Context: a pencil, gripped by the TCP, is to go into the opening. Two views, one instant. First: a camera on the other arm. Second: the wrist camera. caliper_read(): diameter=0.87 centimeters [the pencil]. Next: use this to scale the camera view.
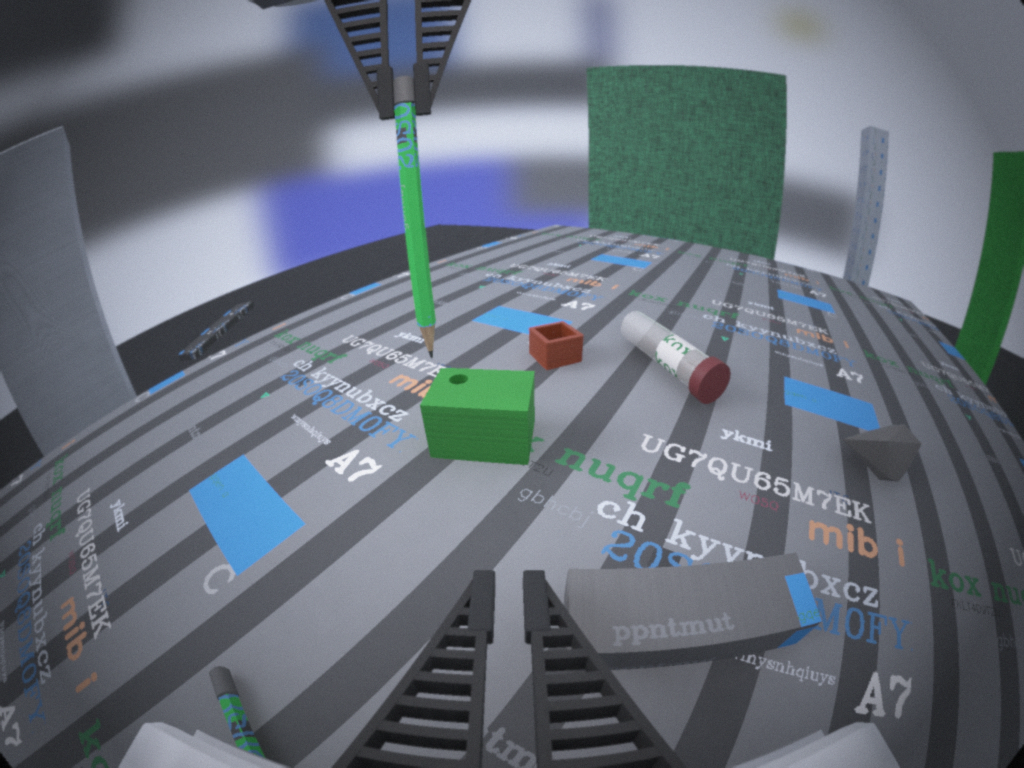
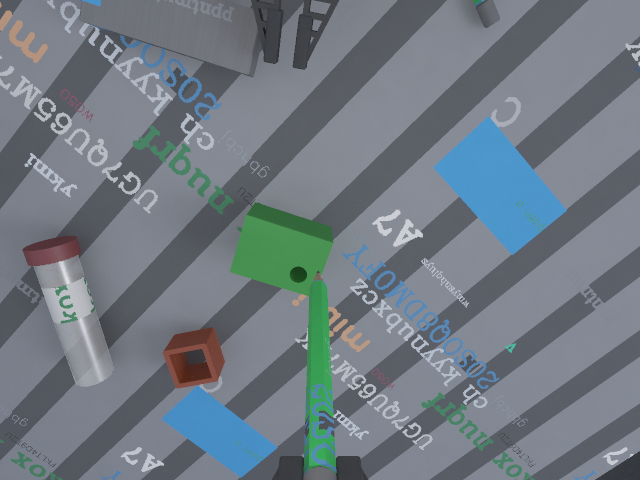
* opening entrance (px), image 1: (458, 379)
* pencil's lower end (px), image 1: (431, 358)
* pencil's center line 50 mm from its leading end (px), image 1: (417, 250)
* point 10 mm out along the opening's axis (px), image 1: (456, 361)
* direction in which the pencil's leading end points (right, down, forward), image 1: [0.06, 0.90, 0.42]
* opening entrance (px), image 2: (298, 274)
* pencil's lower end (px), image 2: (318, 271)
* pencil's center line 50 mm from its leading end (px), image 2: (318, 328)
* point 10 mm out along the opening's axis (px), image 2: (297, 281)
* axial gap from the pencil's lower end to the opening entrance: 18.6 mm
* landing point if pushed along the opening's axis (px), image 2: (318, 258)
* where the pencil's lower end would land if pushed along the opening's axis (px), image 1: (436, 392)
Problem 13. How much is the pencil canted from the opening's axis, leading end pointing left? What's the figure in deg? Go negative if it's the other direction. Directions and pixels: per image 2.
0.8
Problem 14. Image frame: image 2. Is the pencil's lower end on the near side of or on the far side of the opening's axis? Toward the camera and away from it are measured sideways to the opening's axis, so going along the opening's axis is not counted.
near side
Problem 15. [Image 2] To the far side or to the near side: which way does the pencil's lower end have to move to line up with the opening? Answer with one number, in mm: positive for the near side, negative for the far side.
-10.5
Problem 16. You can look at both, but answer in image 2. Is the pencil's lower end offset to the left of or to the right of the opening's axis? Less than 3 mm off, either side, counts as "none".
right
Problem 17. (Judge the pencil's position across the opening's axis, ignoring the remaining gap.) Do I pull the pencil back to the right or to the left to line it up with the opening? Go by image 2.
left
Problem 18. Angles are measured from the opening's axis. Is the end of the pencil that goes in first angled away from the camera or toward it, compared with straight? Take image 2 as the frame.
toward
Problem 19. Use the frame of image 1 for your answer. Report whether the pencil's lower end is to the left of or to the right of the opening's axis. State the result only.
left
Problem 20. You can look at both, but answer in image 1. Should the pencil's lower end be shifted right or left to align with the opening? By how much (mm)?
right, 11.6 mm
